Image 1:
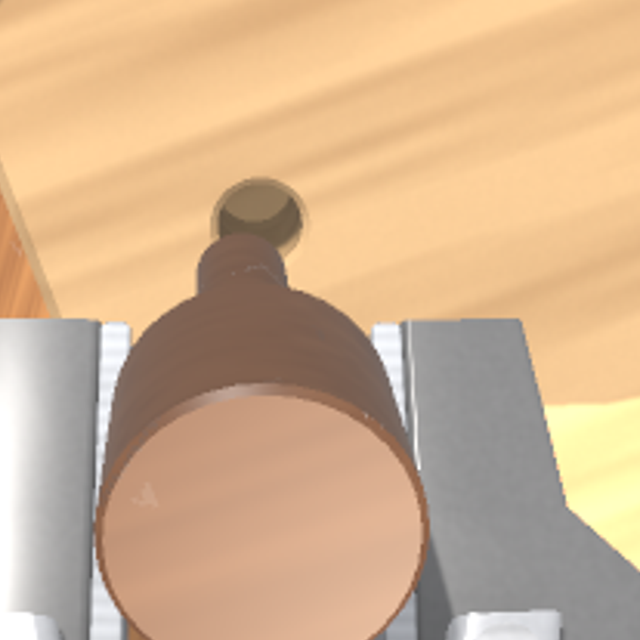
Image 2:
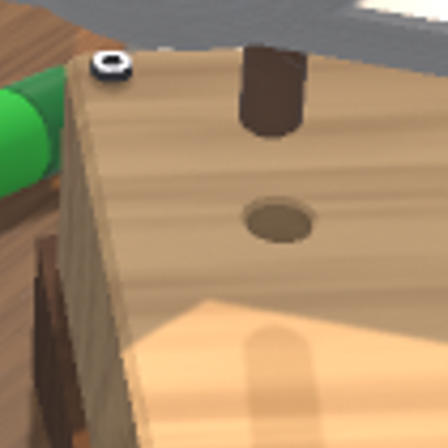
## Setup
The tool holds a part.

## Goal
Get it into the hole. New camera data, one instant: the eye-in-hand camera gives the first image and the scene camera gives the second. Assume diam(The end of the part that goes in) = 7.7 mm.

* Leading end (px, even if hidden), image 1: (240, 272)
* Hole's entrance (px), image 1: (260, 226)
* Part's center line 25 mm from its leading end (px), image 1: (249, 375)
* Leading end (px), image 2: (269, 124)
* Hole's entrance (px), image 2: (279, 219)
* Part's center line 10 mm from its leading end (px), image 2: (275, 56)
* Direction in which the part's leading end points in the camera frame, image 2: [-0.04, 0.80, 0.60]
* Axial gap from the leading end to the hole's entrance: 14.3 mm
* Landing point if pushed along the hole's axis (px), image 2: (261, 220)
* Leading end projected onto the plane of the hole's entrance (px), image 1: (237, 234)
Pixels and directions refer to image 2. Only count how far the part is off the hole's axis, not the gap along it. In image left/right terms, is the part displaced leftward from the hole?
Yes
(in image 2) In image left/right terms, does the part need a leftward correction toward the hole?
No
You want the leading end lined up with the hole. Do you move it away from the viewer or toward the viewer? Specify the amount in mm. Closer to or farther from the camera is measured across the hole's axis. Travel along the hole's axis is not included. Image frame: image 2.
0.5 mm away
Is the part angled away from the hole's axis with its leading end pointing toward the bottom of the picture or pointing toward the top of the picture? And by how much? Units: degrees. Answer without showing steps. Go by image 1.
2° up
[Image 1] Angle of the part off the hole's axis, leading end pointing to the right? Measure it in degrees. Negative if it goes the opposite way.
0
